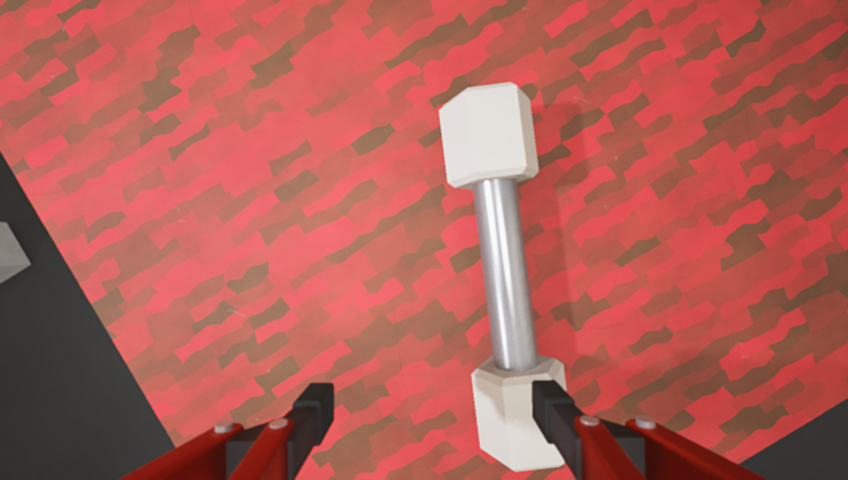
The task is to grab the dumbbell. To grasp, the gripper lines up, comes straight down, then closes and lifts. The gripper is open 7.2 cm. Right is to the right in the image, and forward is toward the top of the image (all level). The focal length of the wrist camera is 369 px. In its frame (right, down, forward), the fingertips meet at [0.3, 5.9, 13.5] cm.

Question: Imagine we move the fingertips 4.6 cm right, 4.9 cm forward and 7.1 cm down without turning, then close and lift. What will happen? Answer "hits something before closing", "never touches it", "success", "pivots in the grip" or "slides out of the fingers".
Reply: success

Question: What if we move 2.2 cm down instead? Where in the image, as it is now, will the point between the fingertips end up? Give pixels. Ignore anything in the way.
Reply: [432, 378]

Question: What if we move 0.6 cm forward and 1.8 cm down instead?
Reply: [432, 368]

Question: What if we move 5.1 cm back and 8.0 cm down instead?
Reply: [431, 431]

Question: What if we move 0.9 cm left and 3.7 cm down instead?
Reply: [413, 366]

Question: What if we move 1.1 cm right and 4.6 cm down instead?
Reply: [454, 360]

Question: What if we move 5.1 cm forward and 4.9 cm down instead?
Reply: [431, 257]
